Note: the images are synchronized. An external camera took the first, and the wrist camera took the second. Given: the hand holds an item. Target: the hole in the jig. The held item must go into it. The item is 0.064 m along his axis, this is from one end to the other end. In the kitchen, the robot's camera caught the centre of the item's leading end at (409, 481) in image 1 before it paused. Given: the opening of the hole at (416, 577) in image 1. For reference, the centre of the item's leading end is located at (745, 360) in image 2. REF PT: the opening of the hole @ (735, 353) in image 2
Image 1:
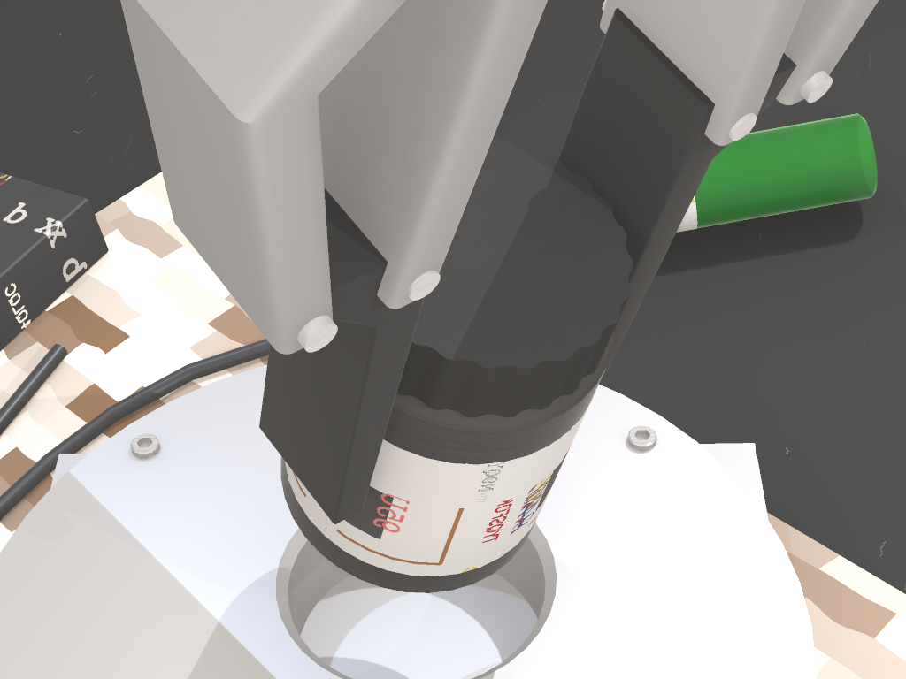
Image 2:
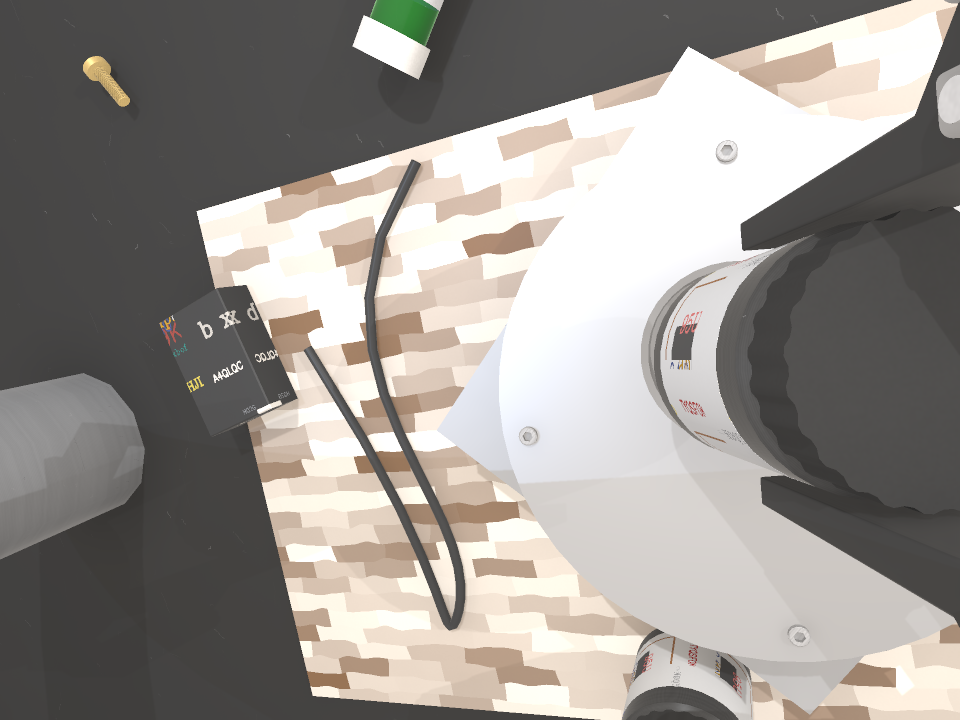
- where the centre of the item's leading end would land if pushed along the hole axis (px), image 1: (415, 577)
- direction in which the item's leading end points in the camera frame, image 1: [-0.19, 0.58, 0.79]
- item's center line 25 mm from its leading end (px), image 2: (797, 360)

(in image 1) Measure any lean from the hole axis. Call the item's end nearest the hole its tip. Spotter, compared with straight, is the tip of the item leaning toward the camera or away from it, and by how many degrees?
Away from the camera, 13°

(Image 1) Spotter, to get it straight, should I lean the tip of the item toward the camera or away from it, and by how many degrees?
Toward the camera, 13°

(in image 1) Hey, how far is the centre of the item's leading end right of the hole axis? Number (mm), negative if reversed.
0.0

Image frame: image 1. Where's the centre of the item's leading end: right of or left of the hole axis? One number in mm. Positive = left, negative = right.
0.0
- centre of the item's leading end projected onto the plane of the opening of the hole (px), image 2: (735, 354)

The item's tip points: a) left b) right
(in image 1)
a

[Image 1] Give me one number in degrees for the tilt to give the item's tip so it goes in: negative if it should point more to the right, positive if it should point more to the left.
-12°
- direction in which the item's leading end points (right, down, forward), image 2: [0.00, 0.00, 1.00]
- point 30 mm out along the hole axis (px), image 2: (747, 361)
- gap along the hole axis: 25.1 mm
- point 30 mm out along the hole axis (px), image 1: (408, 460)

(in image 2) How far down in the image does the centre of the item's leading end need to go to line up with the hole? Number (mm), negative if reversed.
0.0
